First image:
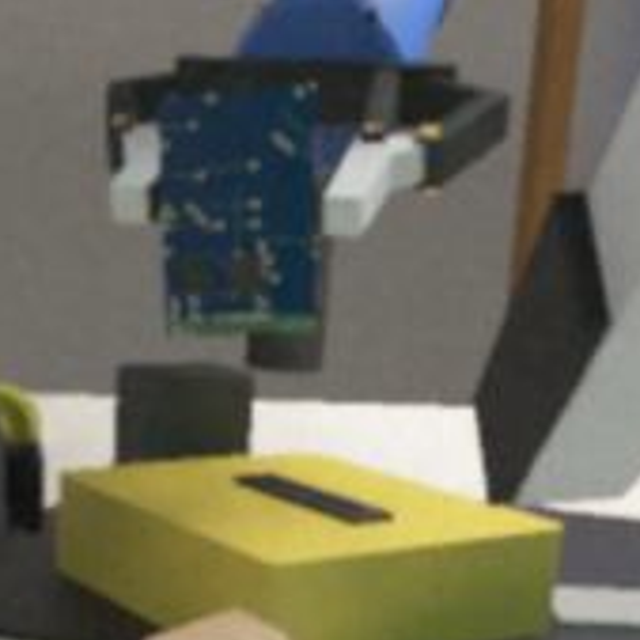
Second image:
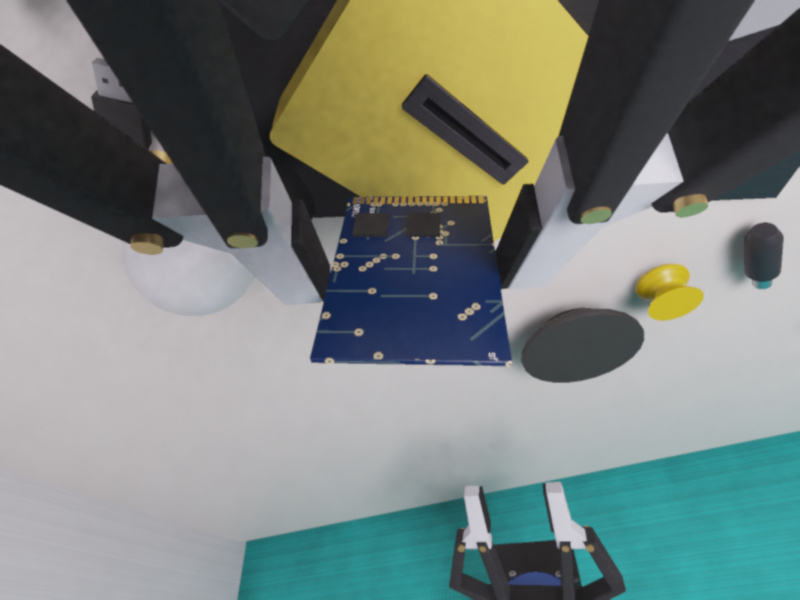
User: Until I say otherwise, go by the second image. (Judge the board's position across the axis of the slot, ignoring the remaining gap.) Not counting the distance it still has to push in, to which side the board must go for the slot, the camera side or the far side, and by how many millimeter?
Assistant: To the far side, 7.9 mm.
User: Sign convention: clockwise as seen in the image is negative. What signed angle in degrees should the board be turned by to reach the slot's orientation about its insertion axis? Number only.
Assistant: -41
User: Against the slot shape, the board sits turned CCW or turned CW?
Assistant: CCW
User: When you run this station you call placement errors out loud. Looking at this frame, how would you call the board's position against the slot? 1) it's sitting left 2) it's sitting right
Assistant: 1
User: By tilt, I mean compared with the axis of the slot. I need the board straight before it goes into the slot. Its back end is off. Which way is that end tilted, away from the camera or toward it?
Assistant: Toward the camera.
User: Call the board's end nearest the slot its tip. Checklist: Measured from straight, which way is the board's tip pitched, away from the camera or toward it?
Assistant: The tip is pitched 5° away from the camera.
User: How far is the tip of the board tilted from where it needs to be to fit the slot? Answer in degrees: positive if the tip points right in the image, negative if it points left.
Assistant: +5°
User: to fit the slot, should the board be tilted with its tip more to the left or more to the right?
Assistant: left
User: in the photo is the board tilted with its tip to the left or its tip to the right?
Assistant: right
